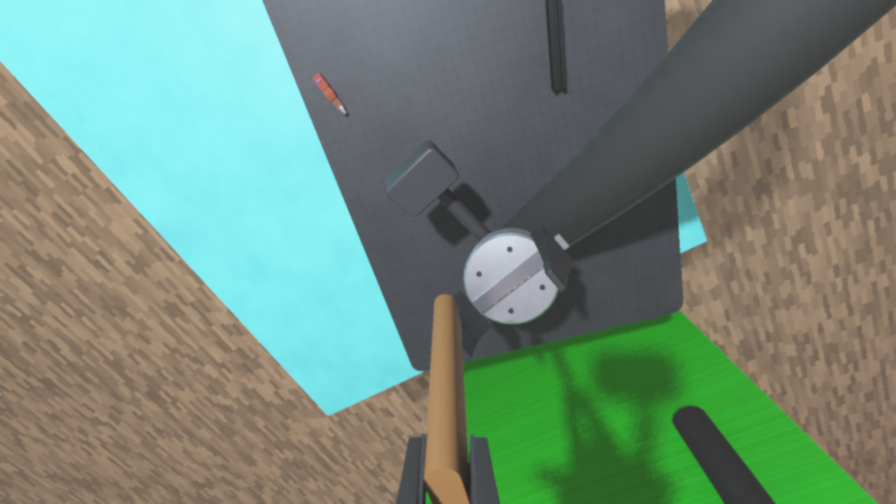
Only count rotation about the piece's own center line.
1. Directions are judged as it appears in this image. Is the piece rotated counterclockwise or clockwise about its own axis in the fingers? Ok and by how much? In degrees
counterclockwise, 14°
